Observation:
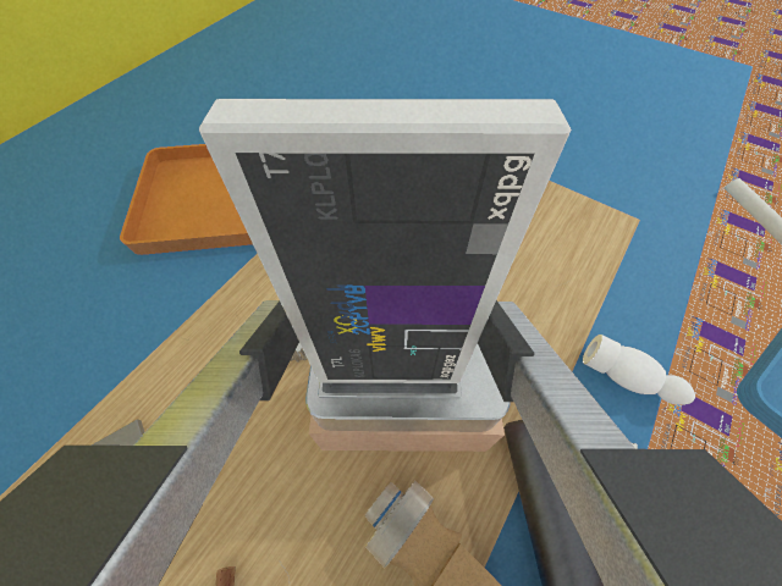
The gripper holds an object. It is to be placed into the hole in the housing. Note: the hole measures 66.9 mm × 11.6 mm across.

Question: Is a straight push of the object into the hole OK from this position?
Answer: Yes. It's lined up and straight, so push it straight in.
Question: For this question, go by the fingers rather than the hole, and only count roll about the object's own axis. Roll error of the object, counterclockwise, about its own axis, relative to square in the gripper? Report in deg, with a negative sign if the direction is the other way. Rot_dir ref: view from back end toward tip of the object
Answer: 0
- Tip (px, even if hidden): (389, 372)
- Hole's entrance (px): (389, 381)
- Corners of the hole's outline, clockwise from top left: (324, 370), (455, 371), (458, 393), (321, 392)
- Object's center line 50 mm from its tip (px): (388, 317)
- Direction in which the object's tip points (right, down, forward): [0.00, 0.58, 0.82]
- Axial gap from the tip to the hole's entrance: 11.4 mm
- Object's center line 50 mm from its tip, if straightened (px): (388, 317)
